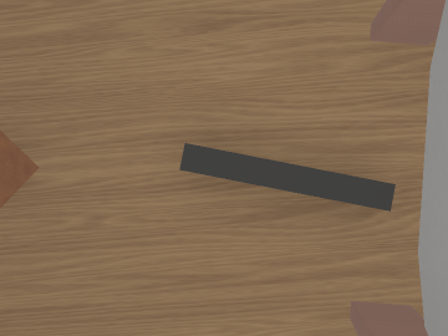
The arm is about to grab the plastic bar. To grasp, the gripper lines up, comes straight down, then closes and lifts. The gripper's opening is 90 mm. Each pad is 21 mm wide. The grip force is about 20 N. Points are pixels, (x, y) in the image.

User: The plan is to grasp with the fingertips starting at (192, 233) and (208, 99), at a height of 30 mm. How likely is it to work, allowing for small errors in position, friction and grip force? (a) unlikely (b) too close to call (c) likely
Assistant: a
